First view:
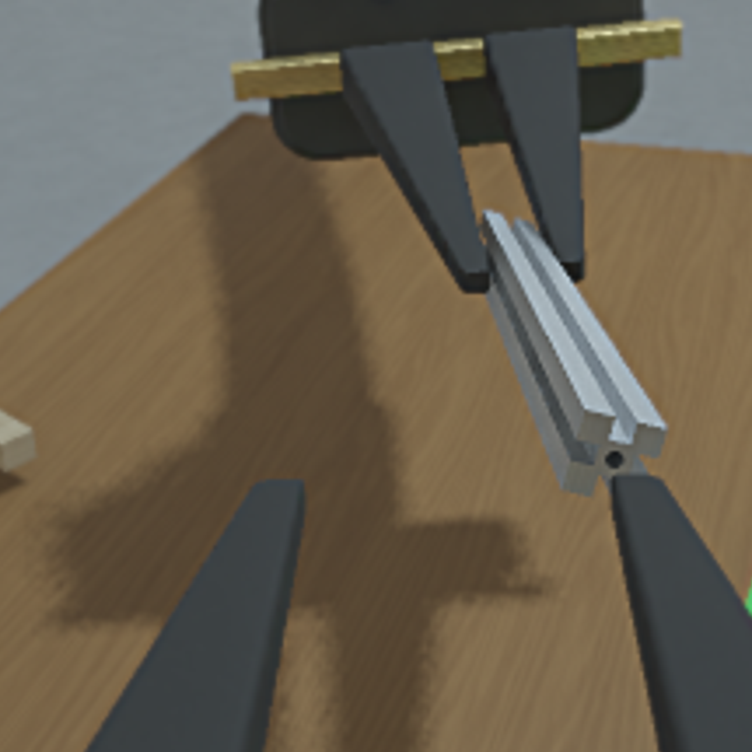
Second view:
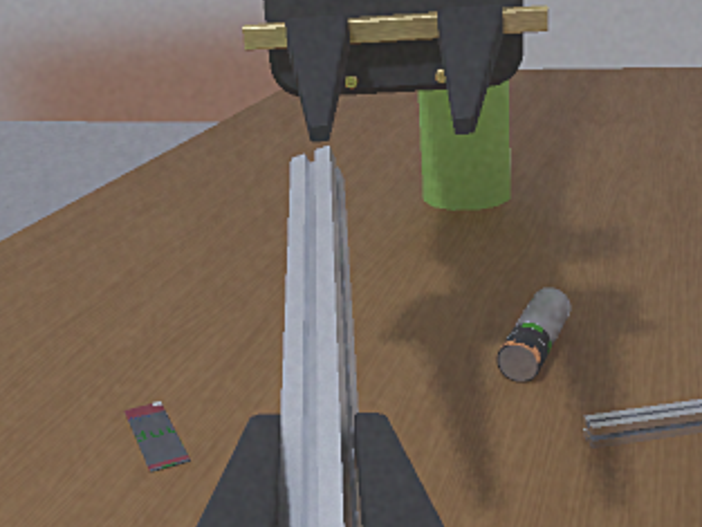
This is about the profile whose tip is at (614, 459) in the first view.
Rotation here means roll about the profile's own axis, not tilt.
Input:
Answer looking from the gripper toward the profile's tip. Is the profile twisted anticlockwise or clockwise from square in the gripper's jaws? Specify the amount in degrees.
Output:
21° anticlockwise

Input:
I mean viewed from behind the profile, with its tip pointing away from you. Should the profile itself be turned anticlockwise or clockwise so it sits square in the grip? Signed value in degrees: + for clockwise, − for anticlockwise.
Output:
+21
